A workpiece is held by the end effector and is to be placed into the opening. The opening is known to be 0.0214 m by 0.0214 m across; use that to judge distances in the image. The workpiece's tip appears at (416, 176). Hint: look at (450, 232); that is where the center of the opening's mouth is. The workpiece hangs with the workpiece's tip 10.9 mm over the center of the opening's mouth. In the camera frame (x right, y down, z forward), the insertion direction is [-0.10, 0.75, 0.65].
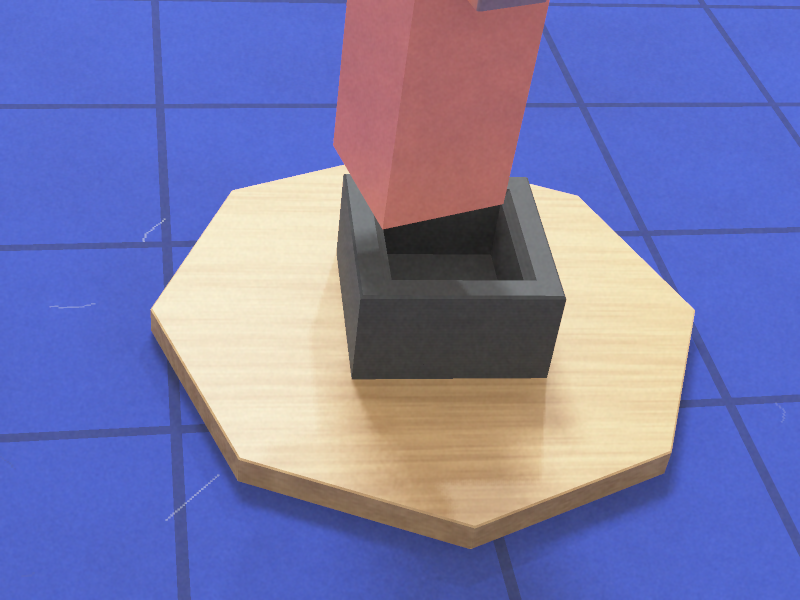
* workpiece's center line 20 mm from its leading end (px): (433, 72)
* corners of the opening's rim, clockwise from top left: (379, 192), (502, 194), (525, 274), (392, 273)
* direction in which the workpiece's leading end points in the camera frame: [-0.11, 0.69, 0.71]
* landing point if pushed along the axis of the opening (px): (409, 230)
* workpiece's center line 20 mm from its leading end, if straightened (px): (431, 65)
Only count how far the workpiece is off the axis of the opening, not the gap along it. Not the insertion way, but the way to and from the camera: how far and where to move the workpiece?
1 mm farther from the camera
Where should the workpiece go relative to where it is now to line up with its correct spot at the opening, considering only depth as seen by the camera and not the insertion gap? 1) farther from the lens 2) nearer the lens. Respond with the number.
1
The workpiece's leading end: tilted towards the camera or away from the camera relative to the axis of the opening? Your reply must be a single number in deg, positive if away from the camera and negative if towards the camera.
4.9
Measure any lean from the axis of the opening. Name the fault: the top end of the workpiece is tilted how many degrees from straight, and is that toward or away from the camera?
4.9 degrees toward the camera
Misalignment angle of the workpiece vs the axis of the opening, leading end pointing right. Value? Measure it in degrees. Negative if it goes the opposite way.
-1.1
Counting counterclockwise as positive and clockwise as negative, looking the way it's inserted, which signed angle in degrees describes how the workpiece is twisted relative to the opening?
17.4°
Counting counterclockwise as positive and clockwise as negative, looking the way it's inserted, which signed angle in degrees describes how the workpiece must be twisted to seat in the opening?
-17.4°
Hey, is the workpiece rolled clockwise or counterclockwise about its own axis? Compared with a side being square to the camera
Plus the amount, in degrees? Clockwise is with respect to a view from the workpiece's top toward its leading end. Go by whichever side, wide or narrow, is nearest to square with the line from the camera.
29.8° counterclockwise
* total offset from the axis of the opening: 7 mm
